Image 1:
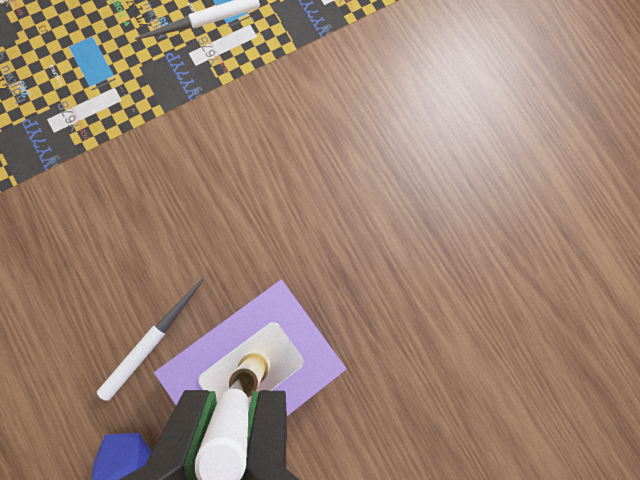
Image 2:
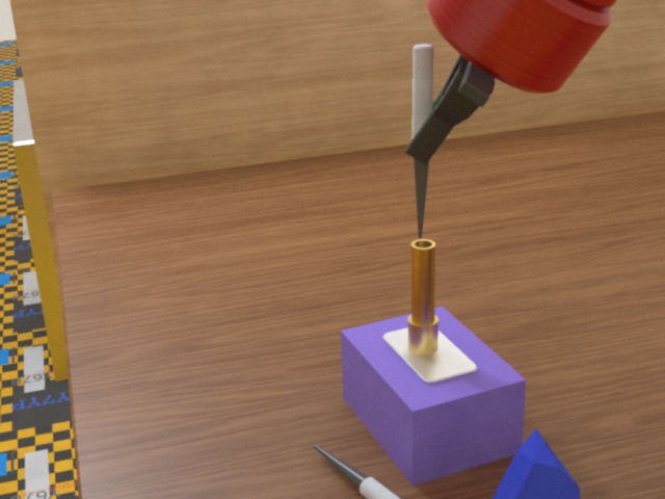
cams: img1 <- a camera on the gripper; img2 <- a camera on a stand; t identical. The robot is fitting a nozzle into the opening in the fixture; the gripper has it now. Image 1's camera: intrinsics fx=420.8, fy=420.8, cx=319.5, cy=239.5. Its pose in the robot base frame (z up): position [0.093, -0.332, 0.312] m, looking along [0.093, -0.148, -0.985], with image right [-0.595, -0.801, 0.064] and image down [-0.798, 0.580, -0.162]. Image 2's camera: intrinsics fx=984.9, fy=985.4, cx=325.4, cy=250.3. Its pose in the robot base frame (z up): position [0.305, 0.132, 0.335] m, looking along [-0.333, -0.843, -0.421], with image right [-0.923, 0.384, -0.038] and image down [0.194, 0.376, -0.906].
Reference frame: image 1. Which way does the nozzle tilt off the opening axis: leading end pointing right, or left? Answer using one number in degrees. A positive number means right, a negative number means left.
-5
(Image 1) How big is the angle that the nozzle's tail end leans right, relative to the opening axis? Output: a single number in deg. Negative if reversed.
+5
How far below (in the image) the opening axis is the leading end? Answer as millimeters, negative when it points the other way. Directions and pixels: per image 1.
-1.4
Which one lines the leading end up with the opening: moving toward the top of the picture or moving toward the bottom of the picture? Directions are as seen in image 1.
Down
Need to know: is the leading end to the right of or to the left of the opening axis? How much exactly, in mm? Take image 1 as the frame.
Left, 1.8 mm
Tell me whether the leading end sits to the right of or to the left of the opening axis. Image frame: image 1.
Left
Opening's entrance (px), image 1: [243, 383]
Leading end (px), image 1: [238, 381]
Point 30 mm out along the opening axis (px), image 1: [234, 397]
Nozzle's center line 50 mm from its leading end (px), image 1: [232, 407]
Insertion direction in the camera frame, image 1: [-0.06, 0.16, 0.98]
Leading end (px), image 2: [420, 237]
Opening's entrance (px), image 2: [423, 244]
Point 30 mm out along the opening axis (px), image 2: [423, 192]
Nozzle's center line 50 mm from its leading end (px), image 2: [421, 146]
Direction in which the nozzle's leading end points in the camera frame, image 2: [0.02, 0.94, 0.34]
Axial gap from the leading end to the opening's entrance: 4.5 mm
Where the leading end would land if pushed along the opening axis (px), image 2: [420, 245]
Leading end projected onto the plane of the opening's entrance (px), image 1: [239, 380]
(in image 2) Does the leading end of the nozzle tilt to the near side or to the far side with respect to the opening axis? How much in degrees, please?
Near side, 5°
